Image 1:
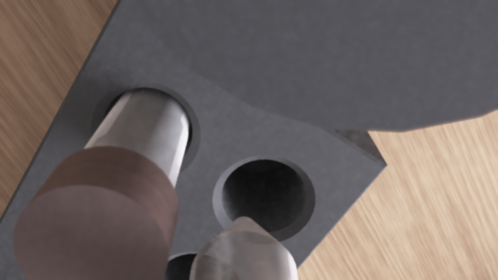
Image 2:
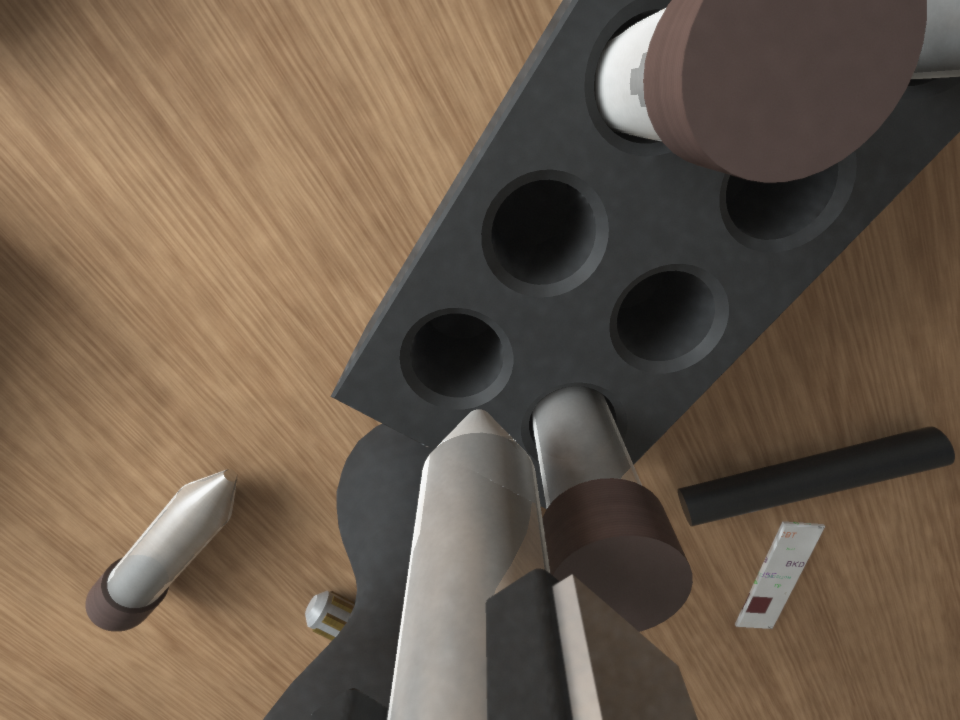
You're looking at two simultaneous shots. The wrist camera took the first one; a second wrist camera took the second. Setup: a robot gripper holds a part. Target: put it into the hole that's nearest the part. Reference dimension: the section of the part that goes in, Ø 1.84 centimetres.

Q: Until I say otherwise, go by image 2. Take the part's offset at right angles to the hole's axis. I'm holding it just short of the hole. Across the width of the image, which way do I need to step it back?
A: To the left.

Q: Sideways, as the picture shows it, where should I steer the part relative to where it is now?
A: Further left

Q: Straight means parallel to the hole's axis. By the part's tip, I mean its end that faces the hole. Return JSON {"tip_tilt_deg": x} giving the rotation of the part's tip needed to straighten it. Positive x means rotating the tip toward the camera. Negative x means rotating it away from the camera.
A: {"tip_tilt_deg": -2}

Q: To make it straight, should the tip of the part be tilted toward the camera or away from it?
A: The tip should be tilted 2° away from the camera.

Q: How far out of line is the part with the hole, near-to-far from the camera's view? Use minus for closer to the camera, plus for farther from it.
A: +3.8 mm
